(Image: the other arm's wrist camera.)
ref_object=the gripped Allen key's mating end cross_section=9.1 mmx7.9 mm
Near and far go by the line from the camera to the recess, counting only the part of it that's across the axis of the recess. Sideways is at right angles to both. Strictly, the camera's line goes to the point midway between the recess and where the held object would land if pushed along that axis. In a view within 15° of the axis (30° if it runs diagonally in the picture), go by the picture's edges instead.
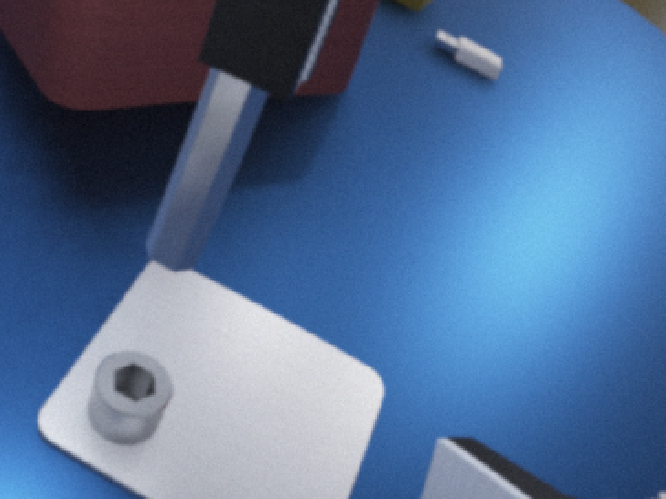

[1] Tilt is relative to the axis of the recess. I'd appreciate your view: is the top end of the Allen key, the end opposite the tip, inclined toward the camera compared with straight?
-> No
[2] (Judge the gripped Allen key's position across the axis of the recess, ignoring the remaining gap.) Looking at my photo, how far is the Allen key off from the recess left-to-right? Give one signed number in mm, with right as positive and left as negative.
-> -1.0 mm
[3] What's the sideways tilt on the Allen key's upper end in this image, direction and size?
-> Right, 5°
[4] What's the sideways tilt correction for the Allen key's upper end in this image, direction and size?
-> Left, 5°
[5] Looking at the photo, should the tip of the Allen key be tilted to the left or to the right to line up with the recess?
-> To the right.
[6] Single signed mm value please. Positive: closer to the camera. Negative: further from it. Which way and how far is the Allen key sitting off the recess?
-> -1.1
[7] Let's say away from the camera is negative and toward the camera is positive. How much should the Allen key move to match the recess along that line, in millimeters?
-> +1.1 mm
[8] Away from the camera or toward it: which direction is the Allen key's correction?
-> Toward the camera.
